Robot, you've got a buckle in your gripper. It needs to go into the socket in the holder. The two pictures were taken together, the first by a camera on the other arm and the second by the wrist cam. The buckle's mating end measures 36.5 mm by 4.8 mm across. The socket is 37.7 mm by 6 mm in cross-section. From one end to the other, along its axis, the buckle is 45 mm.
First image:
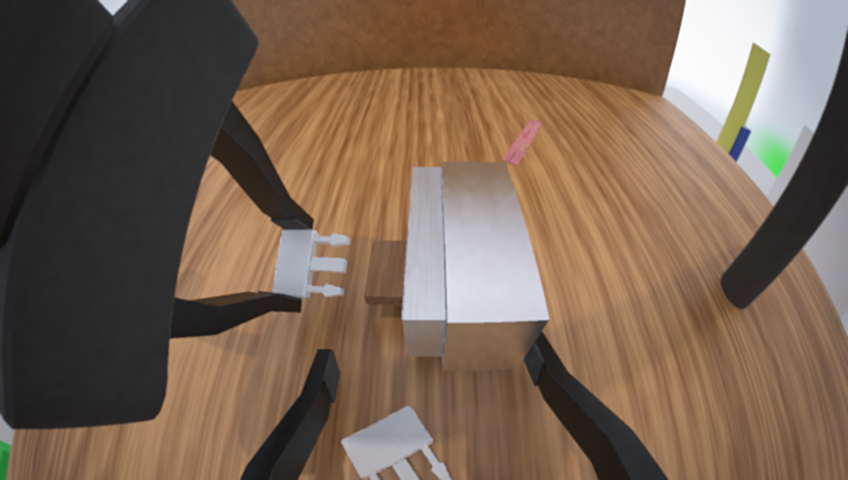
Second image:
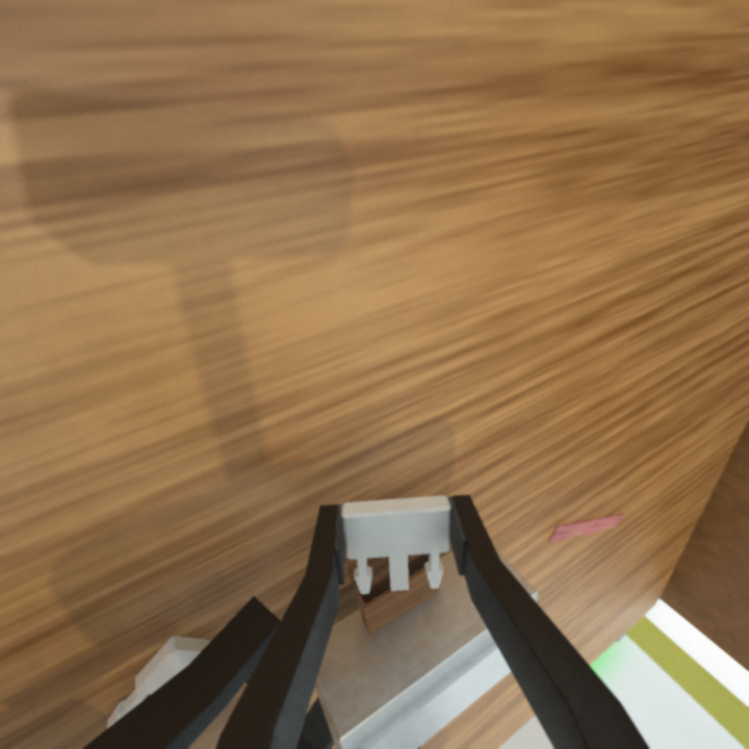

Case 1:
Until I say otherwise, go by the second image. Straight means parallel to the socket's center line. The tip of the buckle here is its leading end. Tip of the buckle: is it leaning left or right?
Left.

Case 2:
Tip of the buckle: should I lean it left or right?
Right.

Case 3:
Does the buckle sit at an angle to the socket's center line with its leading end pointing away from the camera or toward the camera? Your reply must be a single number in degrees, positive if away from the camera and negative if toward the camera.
-7

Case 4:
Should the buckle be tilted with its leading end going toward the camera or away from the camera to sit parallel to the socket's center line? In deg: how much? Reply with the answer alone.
Away, 7°

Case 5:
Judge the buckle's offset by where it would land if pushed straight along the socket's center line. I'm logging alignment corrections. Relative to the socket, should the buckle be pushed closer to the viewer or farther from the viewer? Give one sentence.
It should be pushed farther from the viewer.

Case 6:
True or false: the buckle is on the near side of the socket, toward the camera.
True

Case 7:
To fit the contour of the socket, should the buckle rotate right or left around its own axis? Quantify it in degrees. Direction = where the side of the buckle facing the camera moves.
Right, 26°

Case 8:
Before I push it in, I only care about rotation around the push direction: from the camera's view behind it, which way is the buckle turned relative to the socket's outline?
Clockwise
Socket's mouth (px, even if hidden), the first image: (369, 270)
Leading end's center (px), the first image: (345, 265)
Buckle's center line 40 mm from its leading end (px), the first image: (285, 262)
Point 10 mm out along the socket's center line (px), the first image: (353, 270)
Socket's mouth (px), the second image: (397, 576)
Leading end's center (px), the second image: (399, 585)
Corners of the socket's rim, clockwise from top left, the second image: (358, 592), (427, 550), (435, 560), (365, 604)
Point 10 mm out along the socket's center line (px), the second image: (396, 563)
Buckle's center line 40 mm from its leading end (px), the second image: (396, 514)
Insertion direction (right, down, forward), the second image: [0.11, 0.85, 0.52]
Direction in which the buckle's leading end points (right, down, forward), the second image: [0.06, 0.91, 0.42]
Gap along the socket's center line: 11.8 mm
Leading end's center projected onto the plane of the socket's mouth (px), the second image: (401, 600)
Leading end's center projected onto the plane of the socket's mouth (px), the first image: (365, 266)
